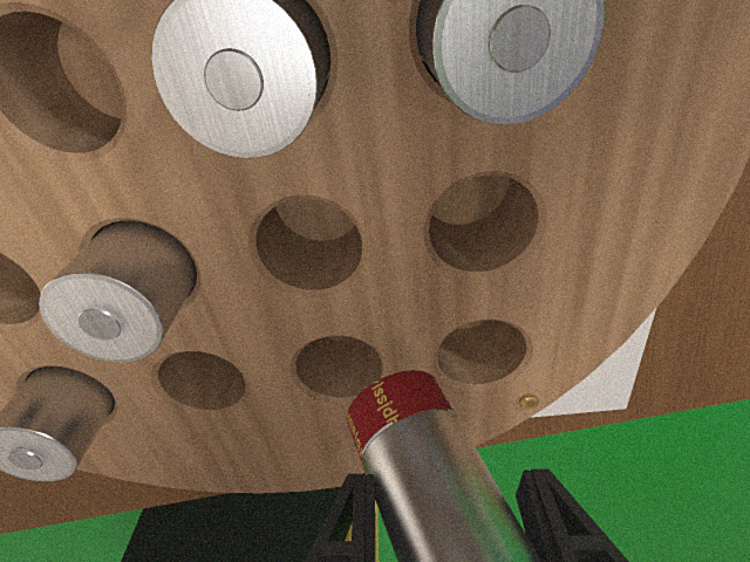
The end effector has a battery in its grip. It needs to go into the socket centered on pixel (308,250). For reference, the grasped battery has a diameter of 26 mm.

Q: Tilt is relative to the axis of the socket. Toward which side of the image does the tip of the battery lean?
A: Left

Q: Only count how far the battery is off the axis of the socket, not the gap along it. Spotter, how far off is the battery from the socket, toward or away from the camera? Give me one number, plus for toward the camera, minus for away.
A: -34.1 mm

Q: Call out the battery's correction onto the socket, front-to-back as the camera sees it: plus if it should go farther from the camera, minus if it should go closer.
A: -34.1 mm

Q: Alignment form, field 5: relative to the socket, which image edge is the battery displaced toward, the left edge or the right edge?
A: Right edge

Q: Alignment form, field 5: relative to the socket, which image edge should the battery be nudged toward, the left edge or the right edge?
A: Left edge

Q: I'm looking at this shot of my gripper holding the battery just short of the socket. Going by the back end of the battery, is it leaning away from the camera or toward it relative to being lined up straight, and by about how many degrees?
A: Away from the camera, 4°
